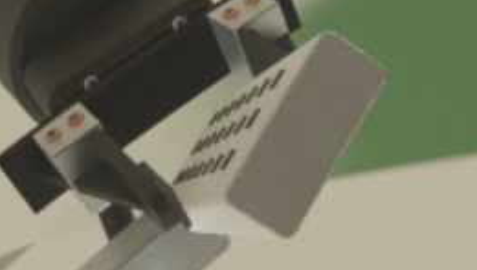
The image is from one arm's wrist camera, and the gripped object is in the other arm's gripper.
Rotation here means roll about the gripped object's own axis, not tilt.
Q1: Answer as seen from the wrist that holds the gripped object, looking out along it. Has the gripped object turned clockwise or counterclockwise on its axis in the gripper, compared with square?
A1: clockwise
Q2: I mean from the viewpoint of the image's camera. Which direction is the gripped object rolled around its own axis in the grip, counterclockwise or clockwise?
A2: counterclockwise
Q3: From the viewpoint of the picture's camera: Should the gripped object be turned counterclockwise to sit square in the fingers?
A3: no
